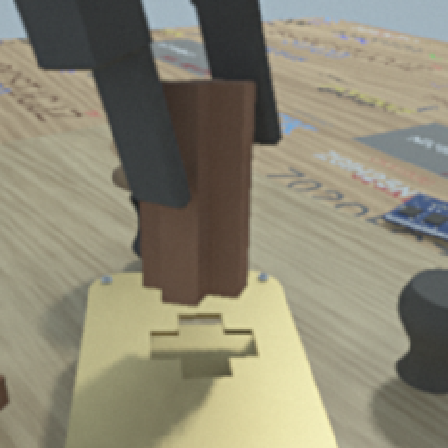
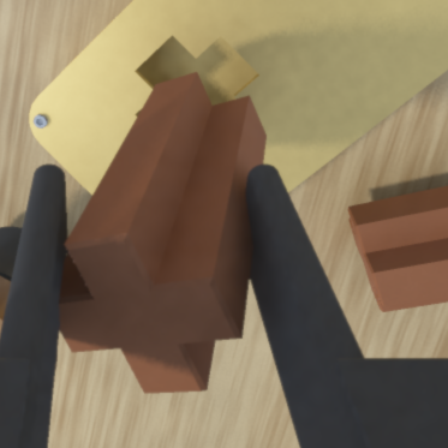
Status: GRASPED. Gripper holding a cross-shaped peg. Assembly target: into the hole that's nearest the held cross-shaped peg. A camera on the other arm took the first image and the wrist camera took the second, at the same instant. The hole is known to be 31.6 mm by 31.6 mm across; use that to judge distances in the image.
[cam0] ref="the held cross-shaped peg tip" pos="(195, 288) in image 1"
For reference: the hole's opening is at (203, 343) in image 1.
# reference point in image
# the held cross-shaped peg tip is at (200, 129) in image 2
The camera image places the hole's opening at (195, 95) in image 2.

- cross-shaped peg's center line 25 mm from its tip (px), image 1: (195, 200)
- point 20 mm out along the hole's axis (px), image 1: (204, 286)
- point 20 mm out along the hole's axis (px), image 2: (192, 122)
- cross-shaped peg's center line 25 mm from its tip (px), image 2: (178, 194)
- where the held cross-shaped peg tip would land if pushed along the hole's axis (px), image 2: (202, 102)
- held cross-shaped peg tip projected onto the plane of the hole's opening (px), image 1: (194, 343)
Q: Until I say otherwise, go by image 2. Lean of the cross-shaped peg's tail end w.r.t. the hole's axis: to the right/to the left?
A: left
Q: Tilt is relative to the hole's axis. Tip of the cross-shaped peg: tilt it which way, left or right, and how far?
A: 7.2° to the left
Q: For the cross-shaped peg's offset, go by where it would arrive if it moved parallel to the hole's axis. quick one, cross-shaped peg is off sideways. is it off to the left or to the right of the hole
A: to the right
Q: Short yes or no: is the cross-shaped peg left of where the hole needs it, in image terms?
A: No
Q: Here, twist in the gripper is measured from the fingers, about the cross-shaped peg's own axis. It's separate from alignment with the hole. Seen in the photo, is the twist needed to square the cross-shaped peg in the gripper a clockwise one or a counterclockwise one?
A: It's a clockwise twist.
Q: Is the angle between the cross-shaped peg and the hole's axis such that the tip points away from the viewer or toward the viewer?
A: toward
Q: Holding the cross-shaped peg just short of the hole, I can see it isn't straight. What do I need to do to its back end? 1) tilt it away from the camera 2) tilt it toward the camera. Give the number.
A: 2
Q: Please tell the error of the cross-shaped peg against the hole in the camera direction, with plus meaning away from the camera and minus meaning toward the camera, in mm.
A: +1.7 mm
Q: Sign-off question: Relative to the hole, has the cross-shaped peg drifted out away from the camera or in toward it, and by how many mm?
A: Out away from the camera, 1.7 mm
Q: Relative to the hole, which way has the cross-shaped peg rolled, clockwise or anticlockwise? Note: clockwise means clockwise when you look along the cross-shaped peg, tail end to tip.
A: clockwise
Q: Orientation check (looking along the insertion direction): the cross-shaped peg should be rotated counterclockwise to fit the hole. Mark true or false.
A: True
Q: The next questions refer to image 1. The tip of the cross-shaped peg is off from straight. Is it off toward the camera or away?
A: toward
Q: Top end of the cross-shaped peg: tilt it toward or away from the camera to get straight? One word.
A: toward
